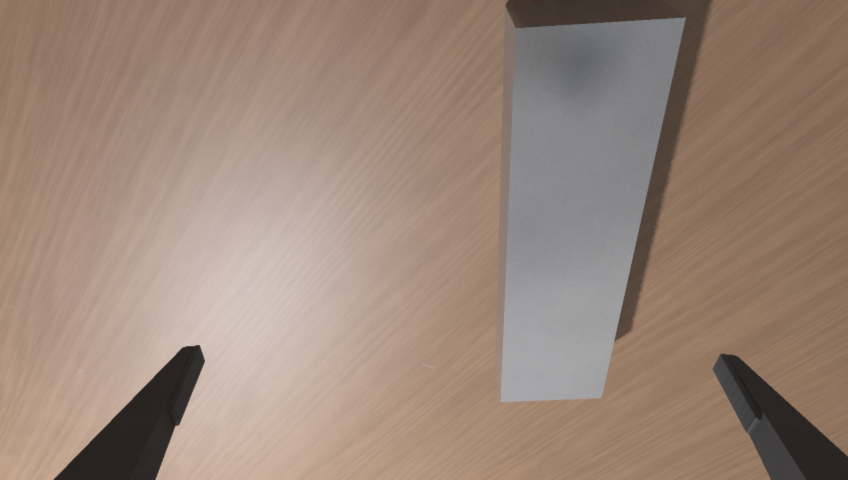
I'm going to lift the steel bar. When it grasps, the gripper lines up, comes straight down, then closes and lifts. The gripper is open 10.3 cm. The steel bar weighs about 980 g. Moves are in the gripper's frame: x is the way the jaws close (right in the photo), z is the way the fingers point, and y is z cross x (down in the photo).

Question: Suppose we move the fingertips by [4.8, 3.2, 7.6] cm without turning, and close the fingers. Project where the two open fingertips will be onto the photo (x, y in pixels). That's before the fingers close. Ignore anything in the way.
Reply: [431, 247] and [726, 253]

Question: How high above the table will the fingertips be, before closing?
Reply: 0.9 cm

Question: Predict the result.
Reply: It's held firmly, and lifts cleanly.
